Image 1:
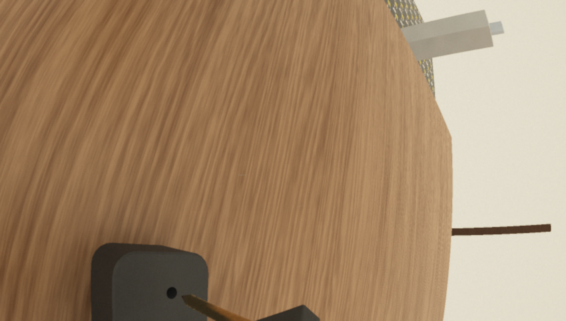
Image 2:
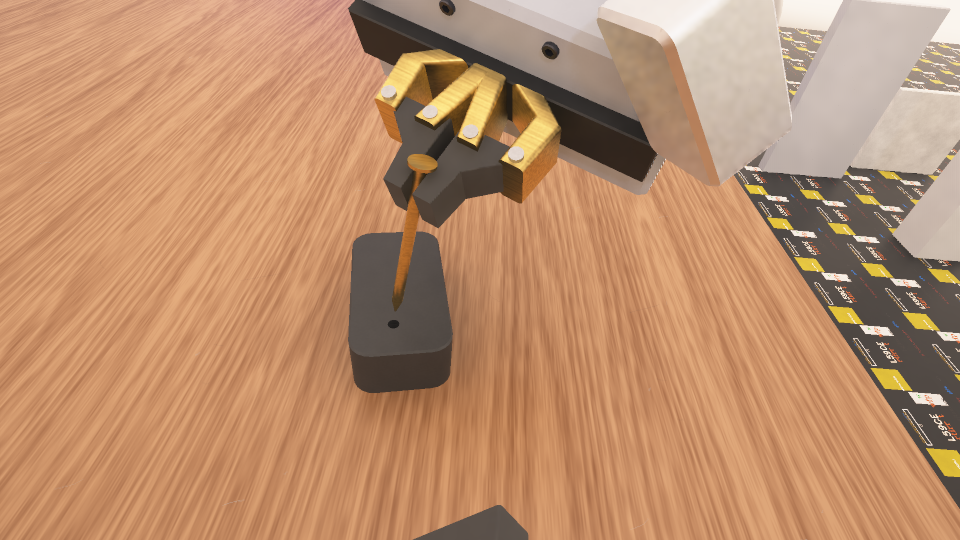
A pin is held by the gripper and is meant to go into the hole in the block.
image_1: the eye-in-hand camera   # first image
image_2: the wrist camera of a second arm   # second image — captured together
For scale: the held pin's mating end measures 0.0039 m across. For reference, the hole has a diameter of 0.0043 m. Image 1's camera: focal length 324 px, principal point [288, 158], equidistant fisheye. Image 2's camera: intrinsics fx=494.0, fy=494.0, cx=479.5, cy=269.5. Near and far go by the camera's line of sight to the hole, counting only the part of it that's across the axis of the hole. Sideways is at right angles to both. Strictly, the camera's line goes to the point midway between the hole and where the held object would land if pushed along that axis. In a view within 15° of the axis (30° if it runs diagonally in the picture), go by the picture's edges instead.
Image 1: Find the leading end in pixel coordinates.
[182, 296]
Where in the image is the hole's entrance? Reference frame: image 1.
[171, 292]
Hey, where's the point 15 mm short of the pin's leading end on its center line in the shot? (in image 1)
[204, 307]
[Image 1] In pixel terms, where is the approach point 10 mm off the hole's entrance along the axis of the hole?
[188, 299]
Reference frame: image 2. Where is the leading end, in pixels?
[395, 311]
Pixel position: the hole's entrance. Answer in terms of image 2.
[393, 324]
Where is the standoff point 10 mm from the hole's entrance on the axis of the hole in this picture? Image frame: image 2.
[392, 305]
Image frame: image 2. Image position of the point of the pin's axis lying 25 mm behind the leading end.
[404, 259]
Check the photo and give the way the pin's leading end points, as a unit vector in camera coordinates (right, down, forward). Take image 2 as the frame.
[-0.23, 0.73, 0.64]
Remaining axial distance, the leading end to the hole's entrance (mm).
7.7 mm
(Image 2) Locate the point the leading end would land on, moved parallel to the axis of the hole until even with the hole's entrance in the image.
[395, 325]
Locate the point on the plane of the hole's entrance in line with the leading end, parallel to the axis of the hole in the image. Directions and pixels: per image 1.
[169, 291]
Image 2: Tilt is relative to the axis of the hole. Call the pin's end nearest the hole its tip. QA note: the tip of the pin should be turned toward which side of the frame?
Right
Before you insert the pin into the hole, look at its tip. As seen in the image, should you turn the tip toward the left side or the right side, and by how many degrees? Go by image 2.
The right side, 9 degrees
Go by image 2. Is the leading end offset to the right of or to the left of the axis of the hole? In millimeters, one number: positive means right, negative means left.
0.9
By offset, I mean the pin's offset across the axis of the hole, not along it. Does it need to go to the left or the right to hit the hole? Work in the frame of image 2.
left
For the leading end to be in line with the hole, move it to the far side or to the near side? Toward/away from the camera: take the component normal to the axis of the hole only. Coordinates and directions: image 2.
Far side
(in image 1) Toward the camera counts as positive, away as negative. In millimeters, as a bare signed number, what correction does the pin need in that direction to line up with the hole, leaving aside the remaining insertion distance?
-1.1
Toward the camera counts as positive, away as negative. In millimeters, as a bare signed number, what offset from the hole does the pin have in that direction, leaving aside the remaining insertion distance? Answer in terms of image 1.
1.1
